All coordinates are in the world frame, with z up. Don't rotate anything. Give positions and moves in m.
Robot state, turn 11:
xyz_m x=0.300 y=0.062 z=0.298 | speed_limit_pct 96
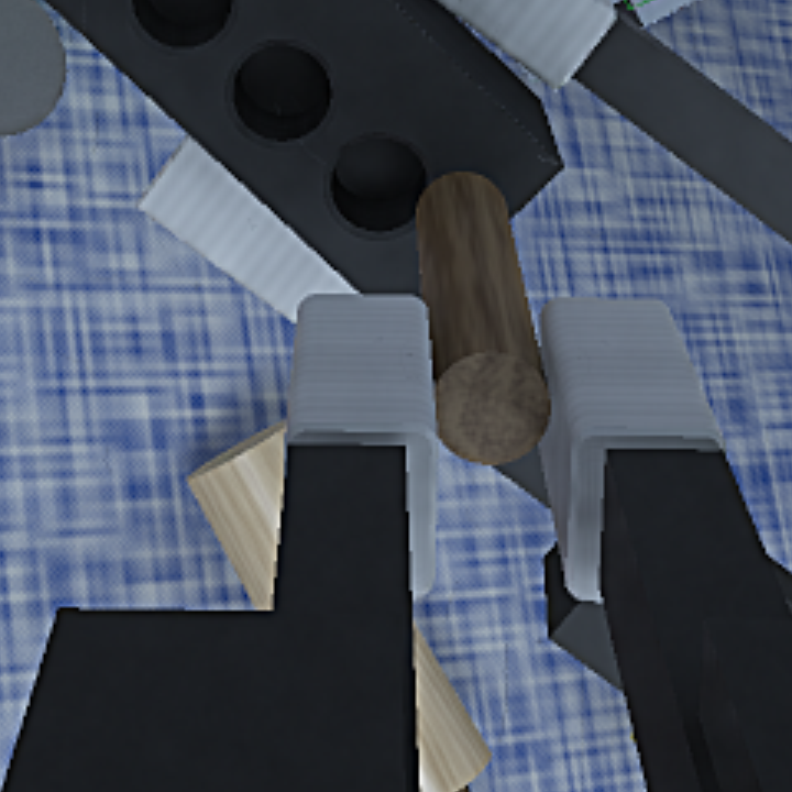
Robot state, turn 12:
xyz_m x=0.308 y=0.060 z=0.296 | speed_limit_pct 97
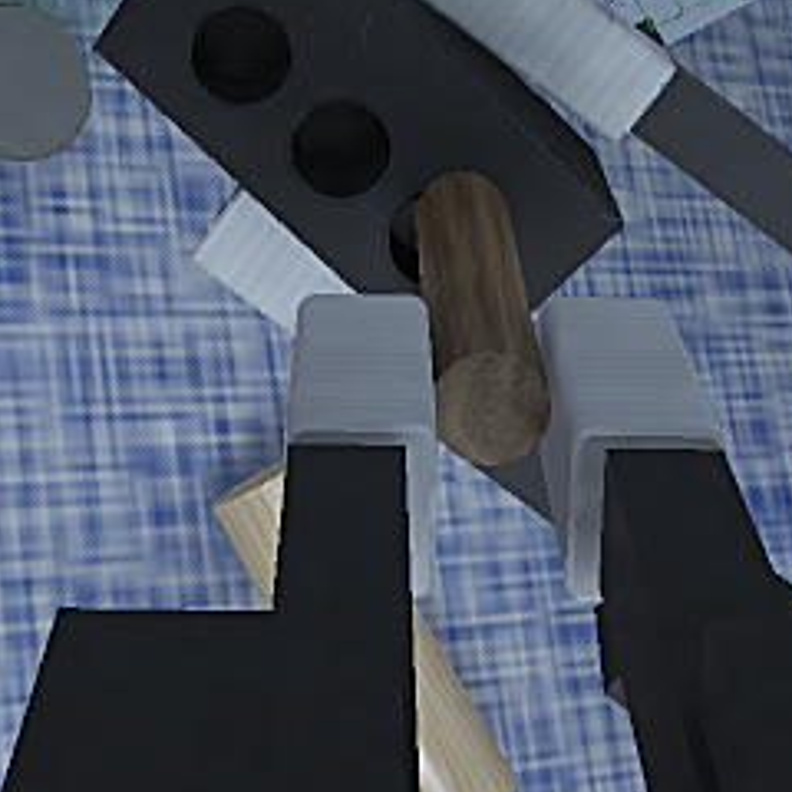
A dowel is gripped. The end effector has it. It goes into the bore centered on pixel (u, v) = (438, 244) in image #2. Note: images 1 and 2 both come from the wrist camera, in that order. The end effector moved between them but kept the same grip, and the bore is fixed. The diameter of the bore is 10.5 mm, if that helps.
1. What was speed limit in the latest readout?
97%
